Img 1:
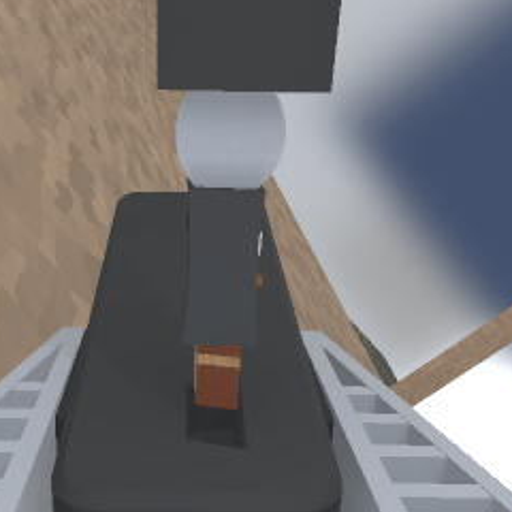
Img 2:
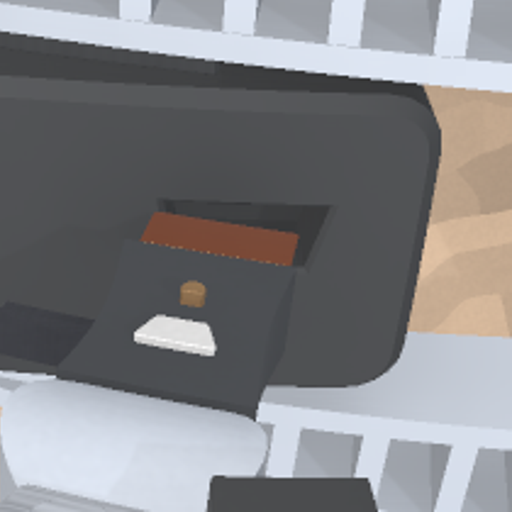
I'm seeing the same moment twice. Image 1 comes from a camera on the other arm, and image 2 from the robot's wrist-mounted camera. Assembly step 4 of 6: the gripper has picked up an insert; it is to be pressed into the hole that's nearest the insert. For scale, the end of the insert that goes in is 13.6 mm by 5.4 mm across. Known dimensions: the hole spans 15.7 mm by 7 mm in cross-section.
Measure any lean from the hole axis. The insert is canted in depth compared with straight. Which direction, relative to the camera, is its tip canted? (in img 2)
Away from the camera
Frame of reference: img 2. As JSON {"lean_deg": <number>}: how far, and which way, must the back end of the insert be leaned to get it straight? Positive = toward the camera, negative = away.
{"lean_deg": -3}
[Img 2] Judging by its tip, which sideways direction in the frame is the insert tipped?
Right
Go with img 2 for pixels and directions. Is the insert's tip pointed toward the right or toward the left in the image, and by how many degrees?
Toward the right, 12°
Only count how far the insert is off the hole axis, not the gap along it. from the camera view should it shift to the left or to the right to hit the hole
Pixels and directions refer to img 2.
to the right
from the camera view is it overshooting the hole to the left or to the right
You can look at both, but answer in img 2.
to the left
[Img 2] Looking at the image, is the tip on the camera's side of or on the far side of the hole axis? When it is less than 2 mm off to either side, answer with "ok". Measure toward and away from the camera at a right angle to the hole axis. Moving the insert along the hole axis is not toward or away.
ok
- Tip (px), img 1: (214, 390)
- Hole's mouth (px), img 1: (212, 409)
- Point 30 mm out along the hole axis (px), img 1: (221, 197)
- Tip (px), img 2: (224, 245)
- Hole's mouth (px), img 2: (244, 238)
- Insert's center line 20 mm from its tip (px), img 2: (175, 373)
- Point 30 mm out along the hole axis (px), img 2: (259, 455)
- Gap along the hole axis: 1.6 mm
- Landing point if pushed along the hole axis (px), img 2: (223, 236)
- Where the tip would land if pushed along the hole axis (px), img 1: (213, 400)
